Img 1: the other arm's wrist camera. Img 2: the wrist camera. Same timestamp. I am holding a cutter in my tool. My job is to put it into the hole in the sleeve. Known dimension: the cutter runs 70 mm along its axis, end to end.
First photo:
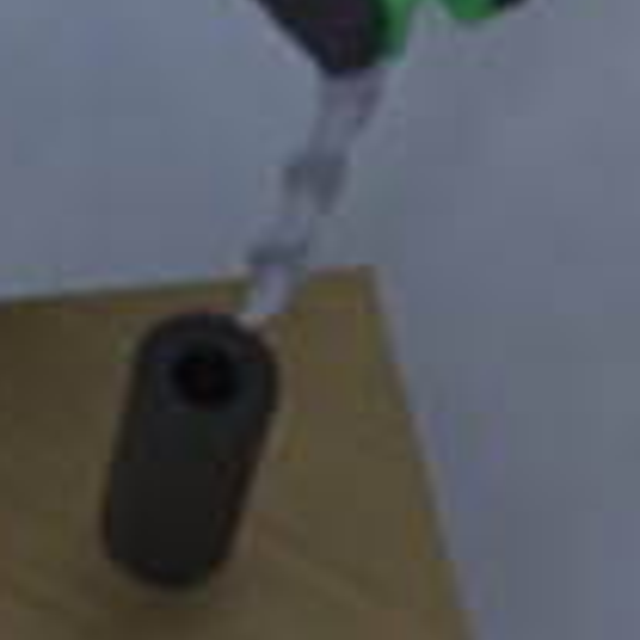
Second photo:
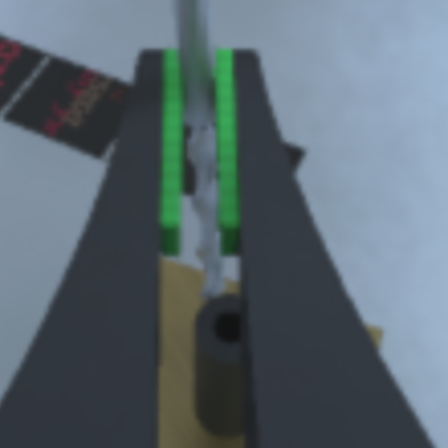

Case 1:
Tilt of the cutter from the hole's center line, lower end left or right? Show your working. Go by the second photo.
Lower end at (213, 290)
50 mm back along its center line: (195, 52)
If it were straight, that would be at (219, 61)
The difference has a component of 24.6 px left
At about 8.09 px/mm, that's 24.6 / 8.09 = 3.0 mm
Its tail end leans asin(3.0 / 50) = 3° that way, so its lower end points right
So: right

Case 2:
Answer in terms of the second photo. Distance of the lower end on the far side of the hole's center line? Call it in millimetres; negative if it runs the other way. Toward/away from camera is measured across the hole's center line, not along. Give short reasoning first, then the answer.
The second photo: lower end at (213, 290), hole at (230, 327)
The first photo: lower end at (258, 305), hole at (206, 376)
Let g be the gap along the axis, d the offset away from the second photo's camera, and s the offset to the right in the second photo
s ≈ -2.9 mm
In the second photo it looks 5.0 mm out along the axis: 0.5 g + 0.87 d + 0.01 s = 5.0
In the first photo it looks 6.2 mm out along the axis: 0.51 g - 0.65 d - 0.56 s = 6.2
Solving: g = 9.4 mm, d = 0.4 mm
So: 0.4

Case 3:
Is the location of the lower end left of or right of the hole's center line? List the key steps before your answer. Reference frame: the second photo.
Lower end at (213, 290), hole at (230, 327)
Gap along the axis ≈ 9.4 mm
Pushed straight in, it lands at (212, 323)
Its miss has a component of 18.3 px left
Scale that way ≈ 6.32 px/mm
Offset = 18.3 / 6.32 = 2.9 mm
So: left

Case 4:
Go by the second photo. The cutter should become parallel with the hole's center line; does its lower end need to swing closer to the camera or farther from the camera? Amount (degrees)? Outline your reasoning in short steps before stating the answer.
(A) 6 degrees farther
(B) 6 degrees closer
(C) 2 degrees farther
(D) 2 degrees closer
If it were straight, the cutter would be seen about 32° from end-on
It's seen about 34° from end-on
Its tail end leans 34 - 32 = 2° farther from the camera, so its lower end points closer to the camera
So: C
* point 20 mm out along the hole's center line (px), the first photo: (242, 237)
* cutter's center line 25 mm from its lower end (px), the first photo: (335, 118)
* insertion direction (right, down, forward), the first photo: [-0.06, 0.63, 0.78]
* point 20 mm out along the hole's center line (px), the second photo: (233, 253)
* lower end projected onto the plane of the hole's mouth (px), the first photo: (241, 368)
